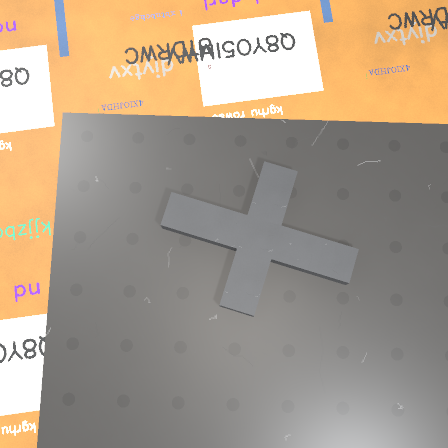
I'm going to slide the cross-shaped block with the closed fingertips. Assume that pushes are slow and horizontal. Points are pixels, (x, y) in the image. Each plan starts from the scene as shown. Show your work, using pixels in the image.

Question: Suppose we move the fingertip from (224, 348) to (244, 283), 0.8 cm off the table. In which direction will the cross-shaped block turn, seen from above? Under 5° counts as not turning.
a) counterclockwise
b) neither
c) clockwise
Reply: Center of mass: (258, 238)
The line of the push goes through the center of mass.
That leaves almost no lever to turn it.
Answer: b

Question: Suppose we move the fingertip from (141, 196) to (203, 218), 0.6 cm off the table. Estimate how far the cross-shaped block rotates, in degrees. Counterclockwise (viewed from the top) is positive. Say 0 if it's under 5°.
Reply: Center of mass: (258, 238)
The line of the push goes through the center of mass.
That leaves almost no lever to turn it.
Answer: 0

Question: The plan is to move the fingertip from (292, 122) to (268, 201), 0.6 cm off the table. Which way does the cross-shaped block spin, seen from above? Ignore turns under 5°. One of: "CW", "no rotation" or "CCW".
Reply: Center of mass: (258, 238)
Looking along the push, its line passes 0.1 cm right of the center of mass.
That leaves almost no lever to turn it.
Answer: no rotation
